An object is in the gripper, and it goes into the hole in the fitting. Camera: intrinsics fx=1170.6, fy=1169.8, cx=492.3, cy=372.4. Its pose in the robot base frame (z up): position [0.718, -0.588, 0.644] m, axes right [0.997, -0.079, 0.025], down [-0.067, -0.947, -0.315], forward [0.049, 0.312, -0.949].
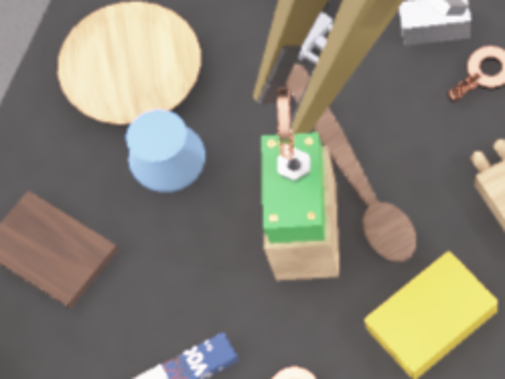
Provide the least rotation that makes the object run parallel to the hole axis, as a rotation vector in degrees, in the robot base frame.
[6, -5, 0]
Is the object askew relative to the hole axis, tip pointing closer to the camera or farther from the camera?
closer
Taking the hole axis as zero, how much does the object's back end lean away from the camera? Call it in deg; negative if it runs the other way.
5
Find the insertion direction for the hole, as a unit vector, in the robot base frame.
[0.00, 0.00, -1.00]
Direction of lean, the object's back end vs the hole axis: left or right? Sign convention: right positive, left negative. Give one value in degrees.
7
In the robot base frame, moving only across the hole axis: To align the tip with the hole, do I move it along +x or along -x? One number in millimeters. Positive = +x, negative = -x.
2.1
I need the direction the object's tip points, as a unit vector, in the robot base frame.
[-0.09, -0.11, -0.99]
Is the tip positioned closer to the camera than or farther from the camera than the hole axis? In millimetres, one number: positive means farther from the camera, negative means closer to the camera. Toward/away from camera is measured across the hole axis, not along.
1.1
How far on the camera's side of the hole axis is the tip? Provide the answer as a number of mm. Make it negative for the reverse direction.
-1.1
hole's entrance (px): (293, 163)
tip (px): (287, 154)
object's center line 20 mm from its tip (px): (285, 131)
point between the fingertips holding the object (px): (281, 115)
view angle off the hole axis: 29°
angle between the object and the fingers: 35°
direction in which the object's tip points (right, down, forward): [-0.11, 0.42, 0.90]
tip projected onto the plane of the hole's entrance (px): (289, 162)
